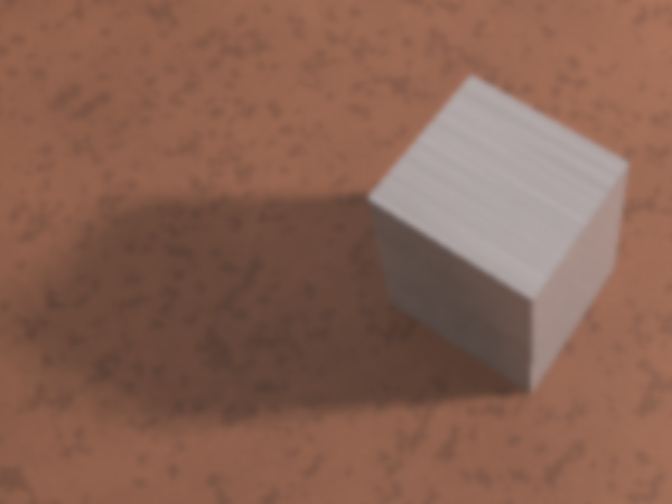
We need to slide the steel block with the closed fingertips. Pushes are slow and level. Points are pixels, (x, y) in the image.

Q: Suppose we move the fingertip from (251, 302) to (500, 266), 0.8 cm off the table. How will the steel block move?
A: It slides along with almost no turn.
